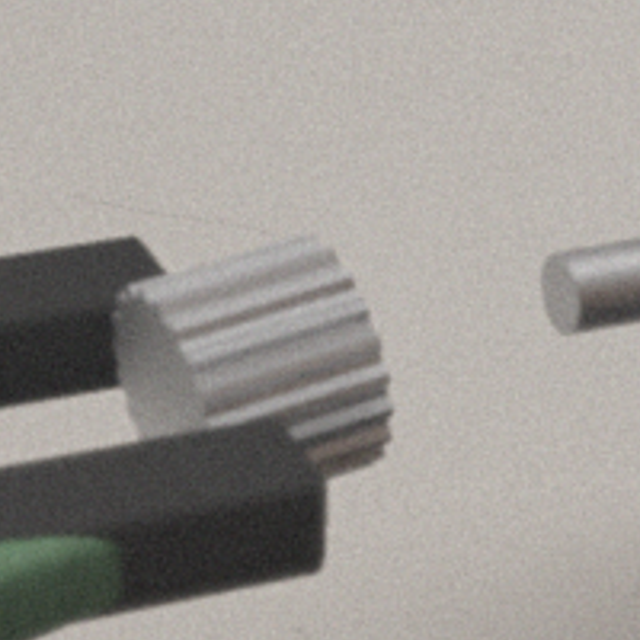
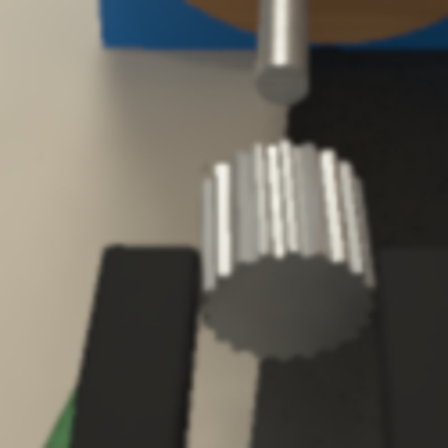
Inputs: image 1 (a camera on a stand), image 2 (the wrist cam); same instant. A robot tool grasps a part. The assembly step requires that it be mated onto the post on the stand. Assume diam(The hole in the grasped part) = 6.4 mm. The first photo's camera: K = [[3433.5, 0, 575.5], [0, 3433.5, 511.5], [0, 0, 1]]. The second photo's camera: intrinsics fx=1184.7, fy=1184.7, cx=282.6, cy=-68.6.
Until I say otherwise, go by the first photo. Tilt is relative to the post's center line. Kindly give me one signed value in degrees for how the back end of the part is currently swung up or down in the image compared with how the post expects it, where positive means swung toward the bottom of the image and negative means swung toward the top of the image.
+7°
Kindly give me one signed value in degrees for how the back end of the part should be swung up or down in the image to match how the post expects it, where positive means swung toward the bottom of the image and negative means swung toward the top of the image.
-7°
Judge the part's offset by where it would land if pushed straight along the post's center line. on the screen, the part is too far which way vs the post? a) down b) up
a
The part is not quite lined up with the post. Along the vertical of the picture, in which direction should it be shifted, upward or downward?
Upward
